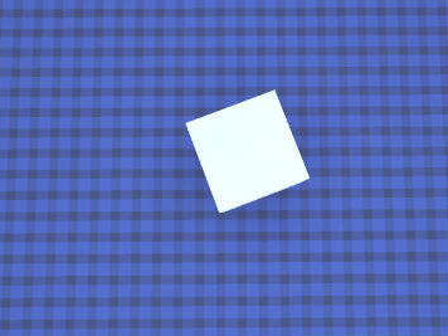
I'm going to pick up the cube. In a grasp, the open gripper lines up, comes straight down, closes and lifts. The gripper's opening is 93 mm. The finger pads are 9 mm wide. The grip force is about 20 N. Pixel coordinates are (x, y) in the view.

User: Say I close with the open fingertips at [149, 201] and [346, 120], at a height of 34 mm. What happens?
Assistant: It's held firmly, and lifts cleanly.
